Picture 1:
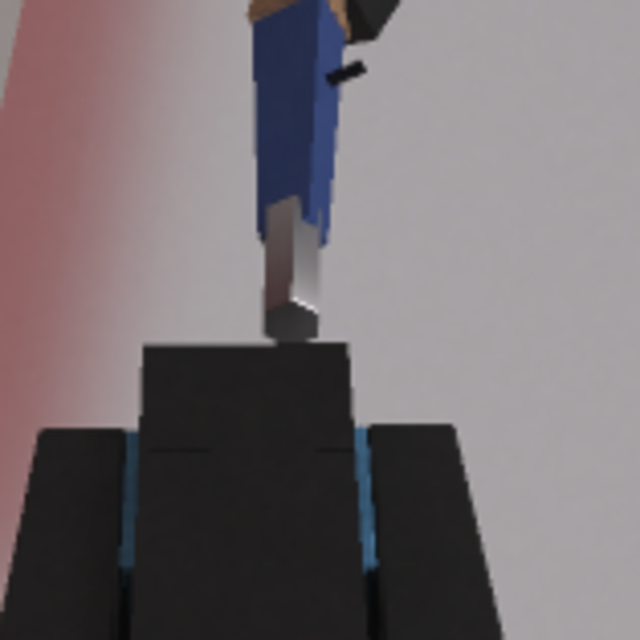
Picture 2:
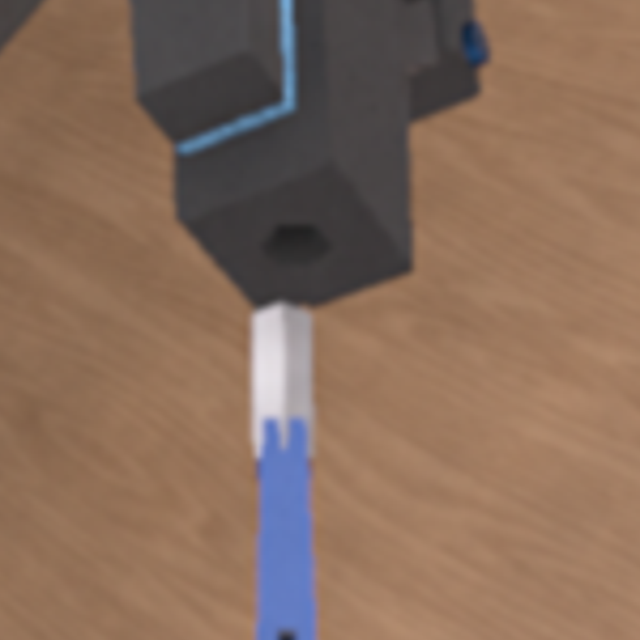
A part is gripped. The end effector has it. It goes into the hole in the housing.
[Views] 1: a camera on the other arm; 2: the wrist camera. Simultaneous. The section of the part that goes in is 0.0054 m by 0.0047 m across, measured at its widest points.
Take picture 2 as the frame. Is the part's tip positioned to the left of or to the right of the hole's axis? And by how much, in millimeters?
1.4 mm left
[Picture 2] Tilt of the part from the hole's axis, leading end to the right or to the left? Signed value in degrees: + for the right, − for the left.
1
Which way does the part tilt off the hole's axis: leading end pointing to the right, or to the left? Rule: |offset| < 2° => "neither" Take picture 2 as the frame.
neither
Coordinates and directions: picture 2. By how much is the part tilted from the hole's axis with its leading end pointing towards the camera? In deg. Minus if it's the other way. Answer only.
-2
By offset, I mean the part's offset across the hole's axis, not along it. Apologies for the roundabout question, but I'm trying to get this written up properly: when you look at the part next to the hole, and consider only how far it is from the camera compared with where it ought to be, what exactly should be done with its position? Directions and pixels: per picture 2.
Move it farther from the camera
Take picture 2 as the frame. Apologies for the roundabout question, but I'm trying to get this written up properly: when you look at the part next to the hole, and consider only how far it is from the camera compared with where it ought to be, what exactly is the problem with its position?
It's too close to the camera
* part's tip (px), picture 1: [290, 324]
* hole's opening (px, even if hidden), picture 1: [246, 413]
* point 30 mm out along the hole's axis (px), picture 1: [243, 189]
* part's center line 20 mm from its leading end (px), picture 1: [294, 183]
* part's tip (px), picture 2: [282, 323]
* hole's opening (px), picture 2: [296, 246]
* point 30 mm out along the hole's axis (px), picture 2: [309, 546]
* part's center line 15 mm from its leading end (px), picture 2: [284, 474]
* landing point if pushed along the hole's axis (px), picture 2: [278, 219]
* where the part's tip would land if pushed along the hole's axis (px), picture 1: [293, 410]
